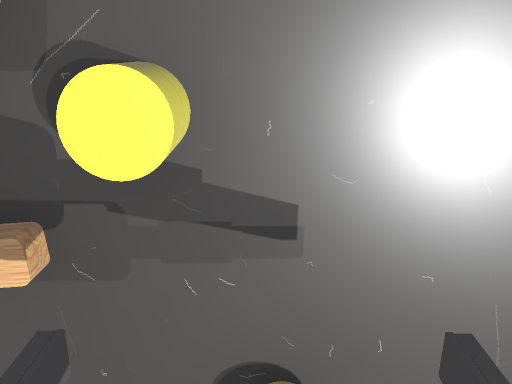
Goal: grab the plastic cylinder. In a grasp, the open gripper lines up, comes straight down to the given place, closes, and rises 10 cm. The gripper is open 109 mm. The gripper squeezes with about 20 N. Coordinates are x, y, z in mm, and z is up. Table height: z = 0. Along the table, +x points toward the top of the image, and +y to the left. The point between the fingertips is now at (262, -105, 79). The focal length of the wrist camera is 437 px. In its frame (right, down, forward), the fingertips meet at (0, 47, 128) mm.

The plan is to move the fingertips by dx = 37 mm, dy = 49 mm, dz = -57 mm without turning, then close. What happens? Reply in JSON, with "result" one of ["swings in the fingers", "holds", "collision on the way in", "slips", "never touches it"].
{"result": "slips"}

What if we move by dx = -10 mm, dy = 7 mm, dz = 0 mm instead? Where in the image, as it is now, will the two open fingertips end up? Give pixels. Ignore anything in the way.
(51, 378) and (415, 381)

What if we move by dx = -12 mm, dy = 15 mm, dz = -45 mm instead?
(82, 302) and (354, 304)
